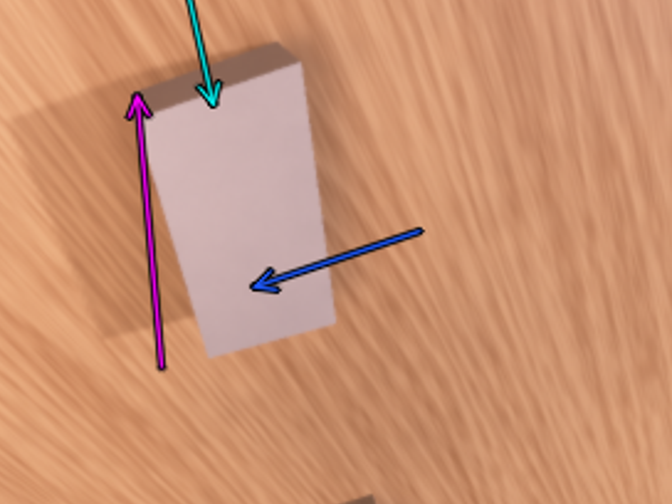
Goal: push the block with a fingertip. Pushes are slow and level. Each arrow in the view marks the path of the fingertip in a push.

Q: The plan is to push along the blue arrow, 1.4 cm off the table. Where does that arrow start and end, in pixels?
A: From (419, 231) to (255, 286)

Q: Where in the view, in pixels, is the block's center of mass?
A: (239, 214)

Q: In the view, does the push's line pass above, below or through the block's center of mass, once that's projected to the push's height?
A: Below it

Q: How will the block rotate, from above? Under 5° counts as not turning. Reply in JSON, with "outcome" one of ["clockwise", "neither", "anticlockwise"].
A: {"outcome": "clockwise"}
